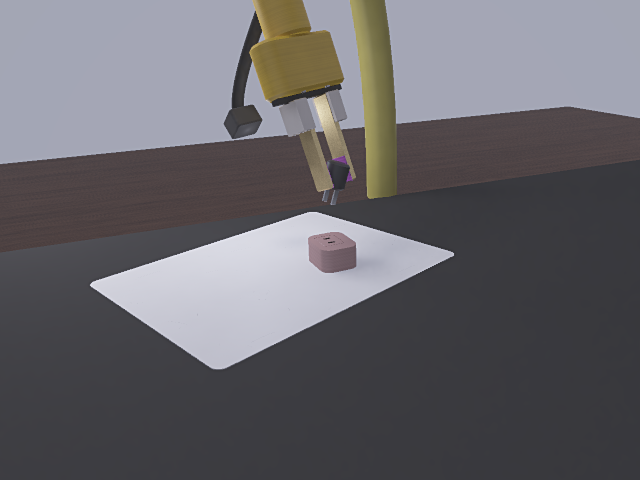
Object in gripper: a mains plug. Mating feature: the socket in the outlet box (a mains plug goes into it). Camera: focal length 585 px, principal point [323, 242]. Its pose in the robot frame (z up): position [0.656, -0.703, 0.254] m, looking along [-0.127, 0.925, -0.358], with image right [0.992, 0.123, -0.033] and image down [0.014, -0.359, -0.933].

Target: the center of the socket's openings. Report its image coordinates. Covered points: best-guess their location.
[329, 240]
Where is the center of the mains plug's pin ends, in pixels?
[328, 203]
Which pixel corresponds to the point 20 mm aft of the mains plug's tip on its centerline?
[333, 184]
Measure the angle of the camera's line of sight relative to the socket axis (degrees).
69
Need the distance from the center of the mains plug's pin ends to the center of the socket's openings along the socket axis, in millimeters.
44.5
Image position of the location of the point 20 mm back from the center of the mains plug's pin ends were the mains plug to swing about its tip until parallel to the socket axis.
[328, 184]
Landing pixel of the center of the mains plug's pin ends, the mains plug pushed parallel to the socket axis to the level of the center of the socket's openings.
[329, 242]
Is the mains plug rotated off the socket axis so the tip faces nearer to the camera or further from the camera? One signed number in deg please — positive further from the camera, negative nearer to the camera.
-7
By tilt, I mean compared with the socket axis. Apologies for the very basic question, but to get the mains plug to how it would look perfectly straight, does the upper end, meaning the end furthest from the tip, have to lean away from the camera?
No
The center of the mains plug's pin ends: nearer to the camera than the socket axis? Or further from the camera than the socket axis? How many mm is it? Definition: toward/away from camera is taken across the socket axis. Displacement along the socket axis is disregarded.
Unclear from this view: probably between 9.0 mm nearer and 4.0 mm further. A closer look or another angle would help.
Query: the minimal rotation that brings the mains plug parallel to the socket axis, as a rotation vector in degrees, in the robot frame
[9, -16, 0]
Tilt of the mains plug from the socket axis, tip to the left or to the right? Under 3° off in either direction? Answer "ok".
Left
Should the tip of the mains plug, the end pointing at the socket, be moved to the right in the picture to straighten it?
Yes
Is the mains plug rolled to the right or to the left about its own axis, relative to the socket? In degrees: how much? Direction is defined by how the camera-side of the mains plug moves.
Unclear from this view: somewhere between 7° left and 28° right. A closer look or another angle would help.
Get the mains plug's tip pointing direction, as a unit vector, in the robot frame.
[-0.27, -0.15, -0.95]
